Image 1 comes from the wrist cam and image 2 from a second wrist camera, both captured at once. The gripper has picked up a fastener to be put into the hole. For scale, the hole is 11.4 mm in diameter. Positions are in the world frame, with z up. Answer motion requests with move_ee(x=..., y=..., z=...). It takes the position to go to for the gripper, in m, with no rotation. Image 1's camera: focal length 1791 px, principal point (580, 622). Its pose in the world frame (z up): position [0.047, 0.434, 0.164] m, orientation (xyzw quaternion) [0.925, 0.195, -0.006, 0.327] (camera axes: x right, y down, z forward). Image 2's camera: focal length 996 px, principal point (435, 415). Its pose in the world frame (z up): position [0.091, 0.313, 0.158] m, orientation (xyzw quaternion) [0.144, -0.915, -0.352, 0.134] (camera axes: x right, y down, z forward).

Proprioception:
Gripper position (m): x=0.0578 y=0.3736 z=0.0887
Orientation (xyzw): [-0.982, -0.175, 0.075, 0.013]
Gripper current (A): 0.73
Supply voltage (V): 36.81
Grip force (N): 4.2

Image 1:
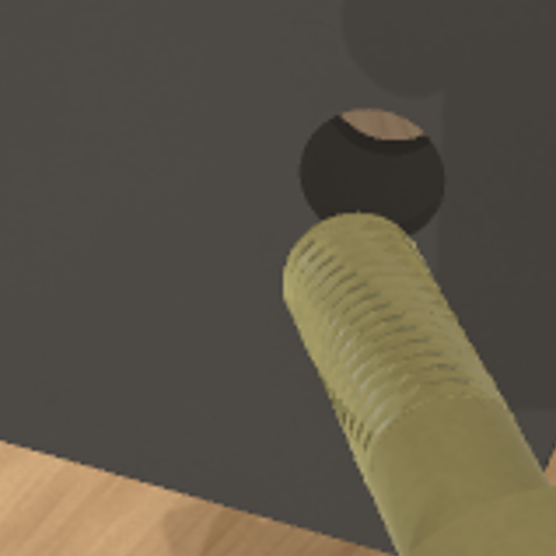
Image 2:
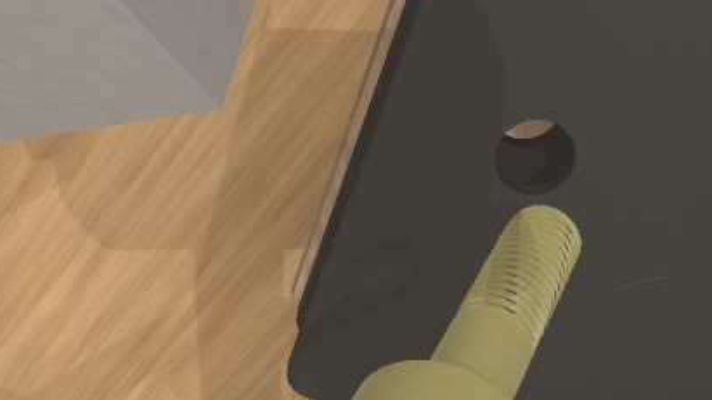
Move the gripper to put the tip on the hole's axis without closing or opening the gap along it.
move_ee(x=0.0583, y=0.3717, z=0.0886)
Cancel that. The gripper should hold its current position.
move_ee(x=0.0578, y=0.3736, z=0.0887)
